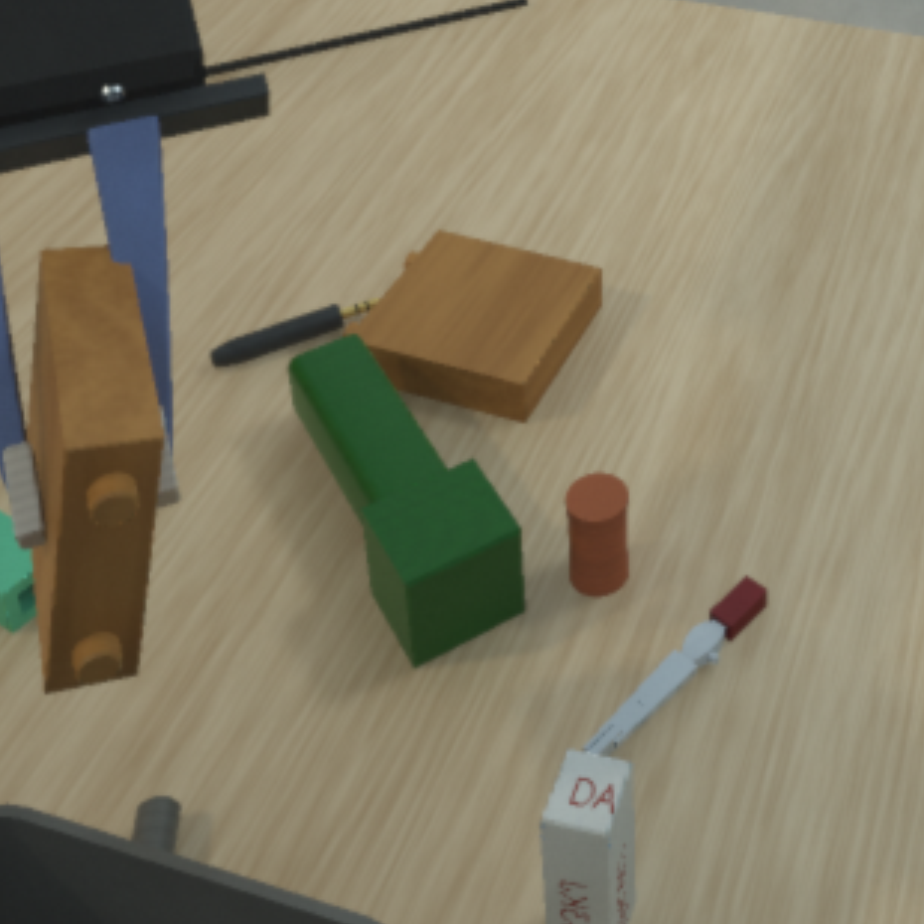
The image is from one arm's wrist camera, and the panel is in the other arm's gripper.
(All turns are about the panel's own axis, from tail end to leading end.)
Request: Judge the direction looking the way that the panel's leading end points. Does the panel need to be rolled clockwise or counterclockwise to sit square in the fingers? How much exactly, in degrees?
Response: 12° clockwise
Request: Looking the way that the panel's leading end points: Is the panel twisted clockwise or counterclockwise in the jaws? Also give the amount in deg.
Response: 12° counterclockwise
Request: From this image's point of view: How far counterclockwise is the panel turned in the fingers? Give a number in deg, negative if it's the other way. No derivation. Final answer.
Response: -12
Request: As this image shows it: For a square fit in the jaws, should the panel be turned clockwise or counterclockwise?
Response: counterclockwise
